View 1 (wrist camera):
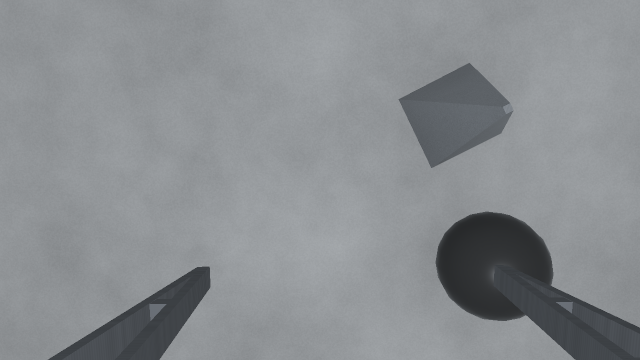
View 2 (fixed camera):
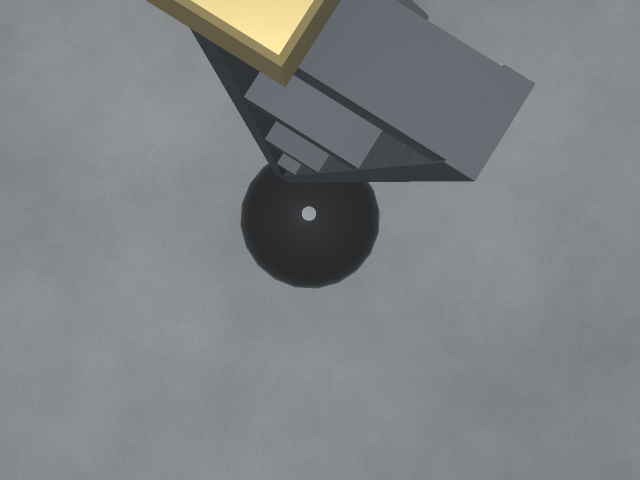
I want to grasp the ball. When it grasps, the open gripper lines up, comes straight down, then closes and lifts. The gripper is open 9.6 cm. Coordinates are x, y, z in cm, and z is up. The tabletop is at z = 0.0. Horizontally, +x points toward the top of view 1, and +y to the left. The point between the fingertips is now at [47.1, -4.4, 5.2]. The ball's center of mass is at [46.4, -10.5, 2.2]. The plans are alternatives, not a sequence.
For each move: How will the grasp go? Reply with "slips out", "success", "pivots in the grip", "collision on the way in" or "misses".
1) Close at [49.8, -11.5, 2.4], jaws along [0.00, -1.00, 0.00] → misses
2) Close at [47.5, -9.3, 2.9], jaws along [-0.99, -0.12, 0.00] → collision on the way in
